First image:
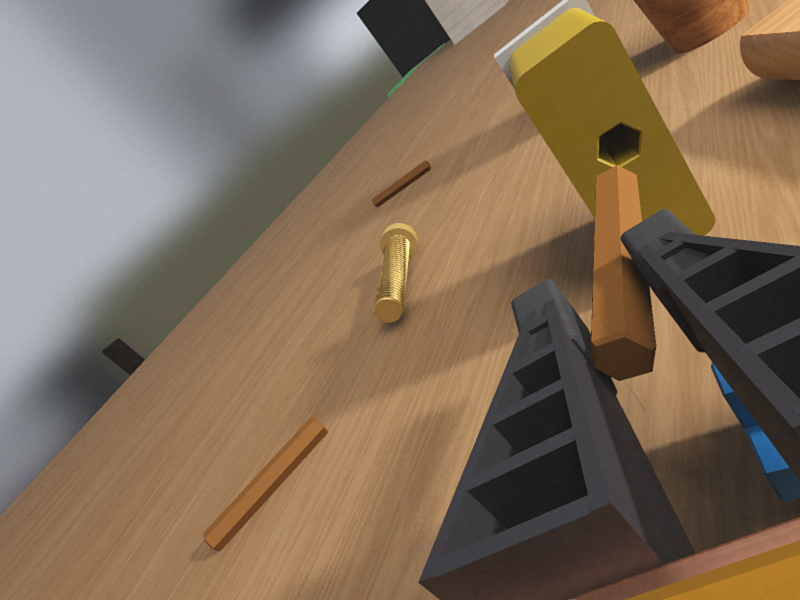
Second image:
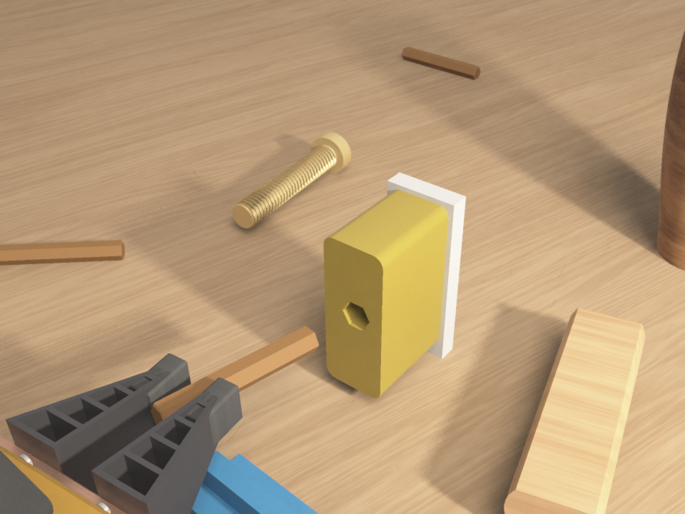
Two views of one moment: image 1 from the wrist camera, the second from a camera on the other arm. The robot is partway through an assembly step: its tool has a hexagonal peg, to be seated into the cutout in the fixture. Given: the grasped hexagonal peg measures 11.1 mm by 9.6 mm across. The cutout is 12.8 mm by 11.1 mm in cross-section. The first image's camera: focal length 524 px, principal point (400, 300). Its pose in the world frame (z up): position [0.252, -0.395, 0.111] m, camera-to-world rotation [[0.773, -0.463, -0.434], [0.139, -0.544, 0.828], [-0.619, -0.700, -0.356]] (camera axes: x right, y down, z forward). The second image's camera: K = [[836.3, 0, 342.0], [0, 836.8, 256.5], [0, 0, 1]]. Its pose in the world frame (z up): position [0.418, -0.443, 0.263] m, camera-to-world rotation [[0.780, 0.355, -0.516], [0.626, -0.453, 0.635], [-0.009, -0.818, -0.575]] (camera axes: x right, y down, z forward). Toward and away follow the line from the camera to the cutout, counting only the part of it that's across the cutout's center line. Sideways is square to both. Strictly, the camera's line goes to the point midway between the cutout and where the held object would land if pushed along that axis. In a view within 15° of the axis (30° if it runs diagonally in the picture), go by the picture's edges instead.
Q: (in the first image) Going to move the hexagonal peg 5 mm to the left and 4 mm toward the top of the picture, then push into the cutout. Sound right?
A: Not yet. That move goes the wrong way. Swing the hexagonal peg's rear end 10° to the right and 4° toward the top of the picture, pivoting on its tip. Shift the hexagonal peg 5 mm to the right and 4 mm toward the top of the picture. Then slide it straight in.
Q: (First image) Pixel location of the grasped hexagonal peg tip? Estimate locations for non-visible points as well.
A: (615, 184)
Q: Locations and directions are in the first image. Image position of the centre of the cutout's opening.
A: (619, 146)
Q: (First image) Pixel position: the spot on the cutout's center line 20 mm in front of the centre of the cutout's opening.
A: (635, 168)
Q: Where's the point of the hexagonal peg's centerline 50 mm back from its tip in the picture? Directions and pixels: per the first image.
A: (619, 292)
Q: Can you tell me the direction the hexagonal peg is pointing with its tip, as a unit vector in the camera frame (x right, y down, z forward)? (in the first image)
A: [0.30, -0.58, 0.76]
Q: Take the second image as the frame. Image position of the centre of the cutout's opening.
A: (356, 316)
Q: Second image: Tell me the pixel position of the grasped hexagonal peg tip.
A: (311, 338)
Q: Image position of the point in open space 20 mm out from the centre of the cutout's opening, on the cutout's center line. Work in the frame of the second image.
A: (324, 342)
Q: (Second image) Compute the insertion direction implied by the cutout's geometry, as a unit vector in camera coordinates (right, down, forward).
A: [0.62, -0.46, 0.64]
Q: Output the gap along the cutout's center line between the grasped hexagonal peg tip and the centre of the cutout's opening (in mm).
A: 21 mm
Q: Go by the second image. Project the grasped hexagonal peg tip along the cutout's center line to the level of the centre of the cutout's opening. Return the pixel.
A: (344, 311)
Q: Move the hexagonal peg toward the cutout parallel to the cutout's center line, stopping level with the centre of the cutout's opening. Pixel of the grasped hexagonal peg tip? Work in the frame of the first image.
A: (600, 158)
